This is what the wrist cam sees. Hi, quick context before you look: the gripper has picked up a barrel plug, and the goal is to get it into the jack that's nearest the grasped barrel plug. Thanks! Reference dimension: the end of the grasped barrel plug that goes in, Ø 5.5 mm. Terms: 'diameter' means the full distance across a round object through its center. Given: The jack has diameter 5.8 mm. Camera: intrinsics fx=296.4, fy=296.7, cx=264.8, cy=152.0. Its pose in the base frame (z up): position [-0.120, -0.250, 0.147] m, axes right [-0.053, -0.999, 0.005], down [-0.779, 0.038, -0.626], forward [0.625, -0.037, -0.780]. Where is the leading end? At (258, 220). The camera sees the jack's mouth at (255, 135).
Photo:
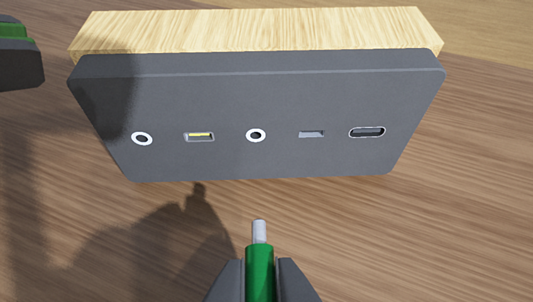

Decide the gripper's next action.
It's lined up and straight, so guide it straight in.
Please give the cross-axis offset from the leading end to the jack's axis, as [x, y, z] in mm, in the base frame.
[0.0, 0.1, 0.0]
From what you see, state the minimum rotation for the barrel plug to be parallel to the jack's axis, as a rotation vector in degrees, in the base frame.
[0, 0, 0]
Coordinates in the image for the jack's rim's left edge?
(249, 135)
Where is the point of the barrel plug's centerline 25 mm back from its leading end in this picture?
(260, 289)
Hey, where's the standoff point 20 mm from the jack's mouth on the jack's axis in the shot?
(256, 169)
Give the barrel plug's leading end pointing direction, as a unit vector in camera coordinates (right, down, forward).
[-0.04, -0.78, 0.63]
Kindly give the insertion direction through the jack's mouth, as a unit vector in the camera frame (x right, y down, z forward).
[-0.04, -0.78, 0.63]
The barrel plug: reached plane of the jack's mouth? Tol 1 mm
No
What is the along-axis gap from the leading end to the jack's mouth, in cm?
4.4 cm
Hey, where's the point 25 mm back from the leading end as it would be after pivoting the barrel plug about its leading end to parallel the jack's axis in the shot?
(260, 289)
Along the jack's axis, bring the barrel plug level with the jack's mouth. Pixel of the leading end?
(255, 135)
